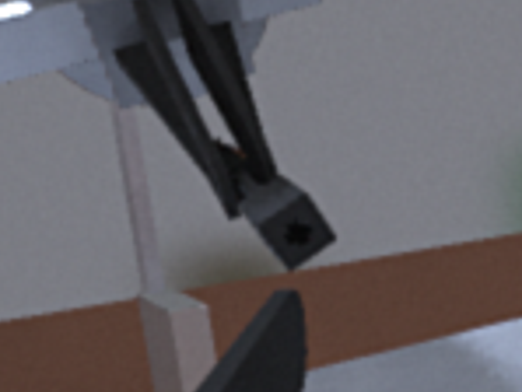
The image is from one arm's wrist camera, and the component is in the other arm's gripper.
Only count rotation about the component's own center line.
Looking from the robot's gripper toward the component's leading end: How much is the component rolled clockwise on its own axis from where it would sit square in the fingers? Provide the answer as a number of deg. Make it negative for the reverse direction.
16
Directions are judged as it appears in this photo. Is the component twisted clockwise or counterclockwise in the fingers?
Counterclockwise
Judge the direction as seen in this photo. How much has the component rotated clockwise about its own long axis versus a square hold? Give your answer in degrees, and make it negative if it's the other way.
-16
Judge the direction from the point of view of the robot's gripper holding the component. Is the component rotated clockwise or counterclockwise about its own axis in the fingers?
Clockwise
